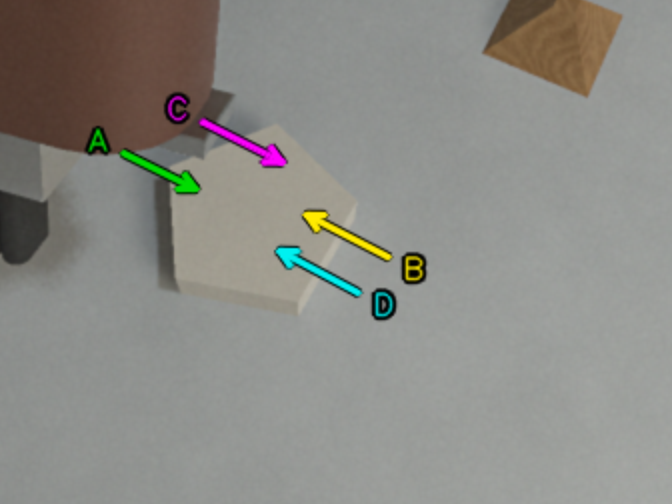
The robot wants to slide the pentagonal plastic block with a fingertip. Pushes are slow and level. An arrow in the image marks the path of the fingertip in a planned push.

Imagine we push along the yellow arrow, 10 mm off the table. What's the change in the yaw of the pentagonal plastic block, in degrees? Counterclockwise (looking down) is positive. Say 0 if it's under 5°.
18
